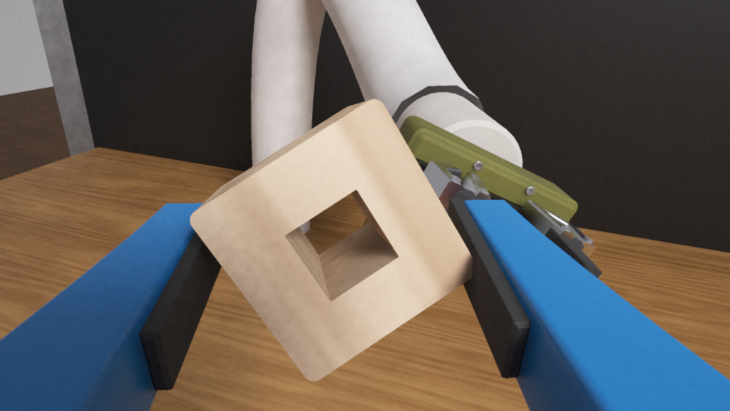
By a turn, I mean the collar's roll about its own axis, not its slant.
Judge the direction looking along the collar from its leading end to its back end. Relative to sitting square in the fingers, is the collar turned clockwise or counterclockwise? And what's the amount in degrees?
32 degrees clockwise
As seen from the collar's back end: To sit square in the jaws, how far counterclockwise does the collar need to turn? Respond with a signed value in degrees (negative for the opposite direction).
-32
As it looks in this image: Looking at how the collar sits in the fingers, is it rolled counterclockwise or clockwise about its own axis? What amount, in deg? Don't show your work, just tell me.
32 degrees counterclockwise
